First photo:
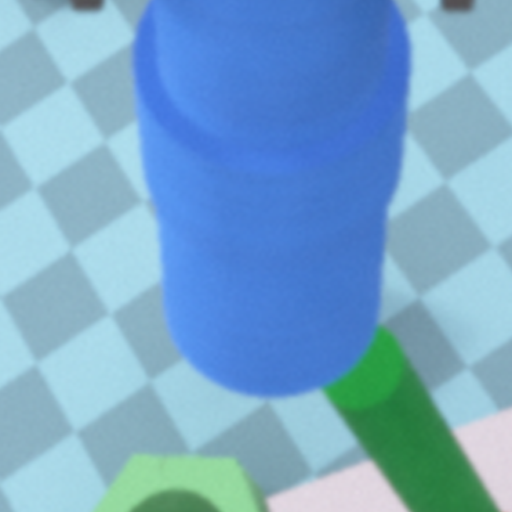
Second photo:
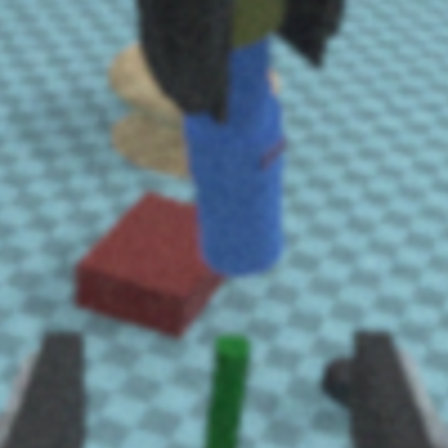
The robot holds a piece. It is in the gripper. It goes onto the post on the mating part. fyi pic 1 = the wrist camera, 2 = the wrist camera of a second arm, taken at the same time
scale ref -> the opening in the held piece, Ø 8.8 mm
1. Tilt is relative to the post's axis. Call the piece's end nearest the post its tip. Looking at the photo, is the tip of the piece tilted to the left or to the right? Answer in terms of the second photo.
To the right.
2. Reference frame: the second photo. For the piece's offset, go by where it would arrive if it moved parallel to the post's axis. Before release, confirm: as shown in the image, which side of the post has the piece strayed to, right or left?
Left
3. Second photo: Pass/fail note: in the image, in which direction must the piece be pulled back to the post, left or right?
Right
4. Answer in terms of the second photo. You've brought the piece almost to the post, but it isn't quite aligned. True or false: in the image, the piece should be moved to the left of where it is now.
False
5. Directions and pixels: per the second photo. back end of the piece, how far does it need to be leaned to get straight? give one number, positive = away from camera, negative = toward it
+13.9°
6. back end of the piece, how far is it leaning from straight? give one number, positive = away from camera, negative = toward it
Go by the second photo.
-13.9°
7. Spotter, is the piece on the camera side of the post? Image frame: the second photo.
No
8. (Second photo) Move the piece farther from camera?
No
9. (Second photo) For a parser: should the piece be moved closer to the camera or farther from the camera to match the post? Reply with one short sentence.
It should be moved closer to the camera.
